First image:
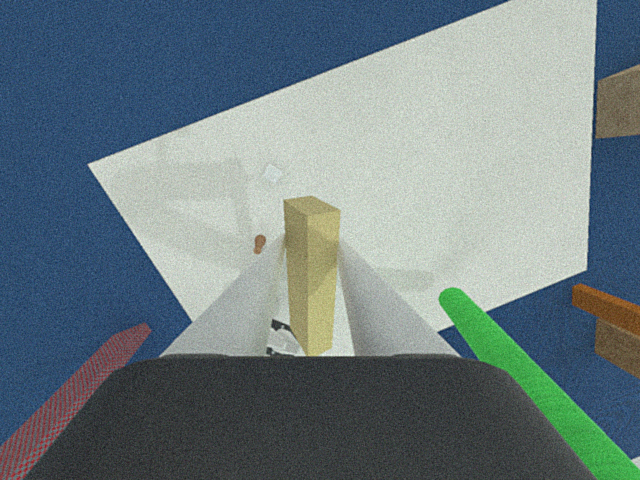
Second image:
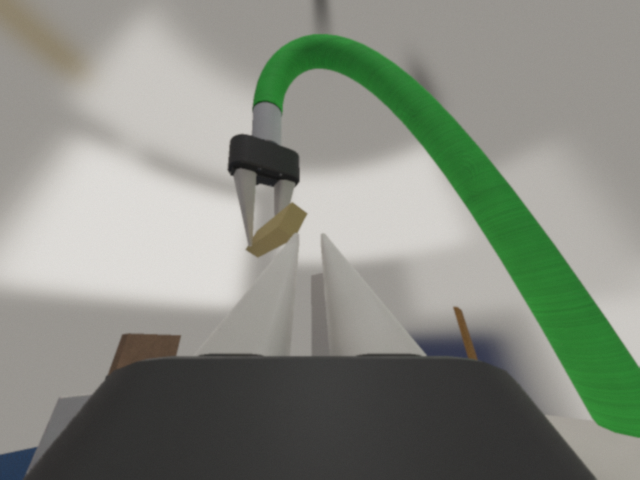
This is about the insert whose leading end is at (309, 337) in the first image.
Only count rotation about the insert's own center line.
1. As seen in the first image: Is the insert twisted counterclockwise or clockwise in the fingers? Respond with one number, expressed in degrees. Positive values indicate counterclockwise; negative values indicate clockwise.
28.1

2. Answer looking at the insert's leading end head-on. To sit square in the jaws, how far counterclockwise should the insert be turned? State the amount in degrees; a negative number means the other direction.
28.1

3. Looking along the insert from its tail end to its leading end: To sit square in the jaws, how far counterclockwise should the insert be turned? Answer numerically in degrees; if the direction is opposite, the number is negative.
-28.1

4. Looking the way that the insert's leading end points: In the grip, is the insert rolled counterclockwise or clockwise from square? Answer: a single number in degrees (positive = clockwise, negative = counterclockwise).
-28.1
